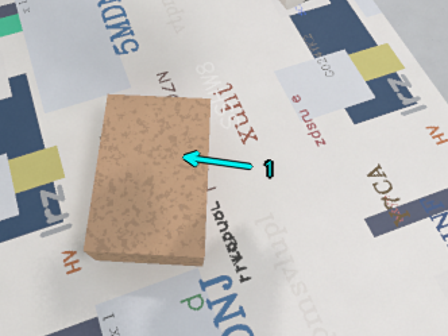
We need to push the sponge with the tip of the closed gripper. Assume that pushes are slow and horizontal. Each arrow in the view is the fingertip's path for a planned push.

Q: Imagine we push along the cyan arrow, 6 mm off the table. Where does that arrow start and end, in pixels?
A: From (249, 166) to (185, 157)

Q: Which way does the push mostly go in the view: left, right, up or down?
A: left

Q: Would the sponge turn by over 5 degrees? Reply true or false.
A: true
